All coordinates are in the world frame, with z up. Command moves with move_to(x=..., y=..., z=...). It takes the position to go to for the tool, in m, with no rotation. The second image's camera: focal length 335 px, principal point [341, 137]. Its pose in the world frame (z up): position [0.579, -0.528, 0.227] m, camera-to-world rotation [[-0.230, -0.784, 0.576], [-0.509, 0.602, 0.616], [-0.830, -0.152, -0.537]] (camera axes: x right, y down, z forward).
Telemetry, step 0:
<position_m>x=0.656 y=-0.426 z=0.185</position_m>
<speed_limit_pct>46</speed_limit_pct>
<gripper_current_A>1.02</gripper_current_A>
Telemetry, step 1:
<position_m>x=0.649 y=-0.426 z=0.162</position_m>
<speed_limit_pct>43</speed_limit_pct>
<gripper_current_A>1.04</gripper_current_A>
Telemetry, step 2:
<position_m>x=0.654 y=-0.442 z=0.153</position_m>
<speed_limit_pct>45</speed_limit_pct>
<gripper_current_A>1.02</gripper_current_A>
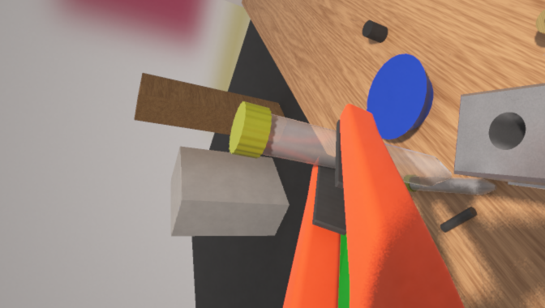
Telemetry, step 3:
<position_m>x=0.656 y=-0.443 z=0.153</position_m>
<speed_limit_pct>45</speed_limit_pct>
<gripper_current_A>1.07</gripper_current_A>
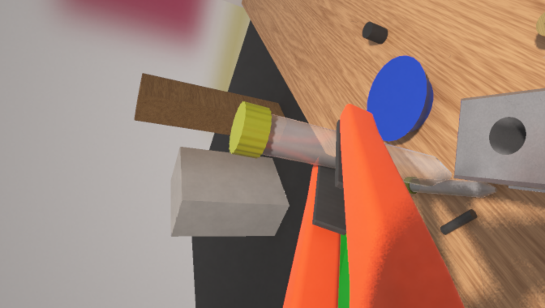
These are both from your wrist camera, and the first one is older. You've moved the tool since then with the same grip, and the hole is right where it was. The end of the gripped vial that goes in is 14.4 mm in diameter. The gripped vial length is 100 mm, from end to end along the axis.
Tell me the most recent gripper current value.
1.07 A

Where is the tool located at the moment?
x=0.656 y=-0.443 z=0.153

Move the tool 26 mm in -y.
move_to(x=0.656, y=-0.469, z=0.153)

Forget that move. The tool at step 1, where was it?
x=0.649 y=-0.426 z=0.162
